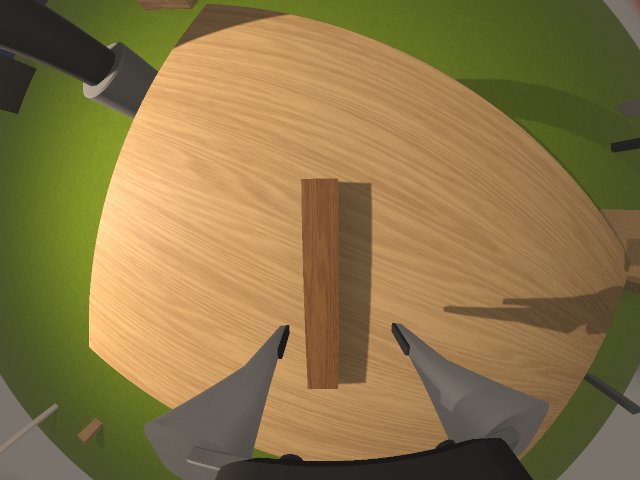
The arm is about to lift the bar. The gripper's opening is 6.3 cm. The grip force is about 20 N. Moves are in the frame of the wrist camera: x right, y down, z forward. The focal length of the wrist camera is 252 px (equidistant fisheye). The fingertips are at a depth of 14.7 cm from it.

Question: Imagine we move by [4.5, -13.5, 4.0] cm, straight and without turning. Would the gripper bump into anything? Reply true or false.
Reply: false

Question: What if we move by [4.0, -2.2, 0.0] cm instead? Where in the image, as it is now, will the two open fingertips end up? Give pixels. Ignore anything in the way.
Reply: [356, 295] and [450, 290]

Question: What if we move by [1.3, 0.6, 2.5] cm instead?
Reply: [312, 325] and [398, 322]
